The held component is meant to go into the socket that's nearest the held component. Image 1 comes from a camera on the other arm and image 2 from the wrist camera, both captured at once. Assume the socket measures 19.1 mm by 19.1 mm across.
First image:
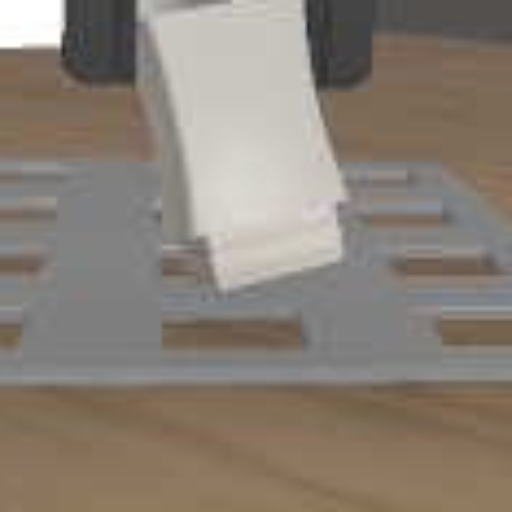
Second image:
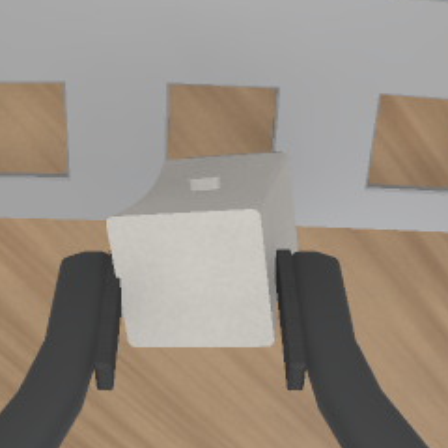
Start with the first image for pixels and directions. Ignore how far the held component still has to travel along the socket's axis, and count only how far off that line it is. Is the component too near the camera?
Yes
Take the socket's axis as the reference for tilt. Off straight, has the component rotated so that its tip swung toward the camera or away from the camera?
Toward the camera
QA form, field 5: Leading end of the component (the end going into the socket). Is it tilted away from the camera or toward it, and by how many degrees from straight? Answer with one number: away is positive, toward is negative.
-9°
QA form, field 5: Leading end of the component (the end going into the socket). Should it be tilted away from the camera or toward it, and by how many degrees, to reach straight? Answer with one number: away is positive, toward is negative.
9°
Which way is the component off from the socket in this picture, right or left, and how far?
Right, 4.1 mm
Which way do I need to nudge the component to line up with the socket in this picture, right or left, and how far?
Left, 4.1 mm
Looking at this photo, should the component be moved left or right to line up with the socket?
It should be moved left.
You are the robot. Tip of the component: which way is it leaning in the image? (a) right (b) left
a
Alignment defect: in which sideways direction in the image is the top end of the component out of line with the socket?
Left
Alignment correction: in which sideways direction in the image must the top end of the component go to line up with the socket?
Right
